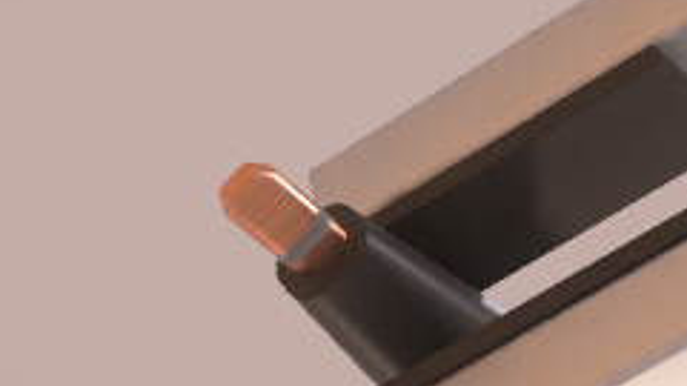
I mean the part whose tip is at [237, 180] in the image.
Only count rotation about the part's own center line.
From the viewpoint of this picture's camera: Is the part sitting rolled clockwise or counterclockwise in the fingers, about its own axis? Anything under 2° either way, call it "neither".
Counterclockwise
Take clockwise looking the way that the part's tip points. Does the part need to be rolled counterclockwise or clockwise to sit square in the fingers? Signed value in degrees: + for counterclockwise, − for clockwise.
23
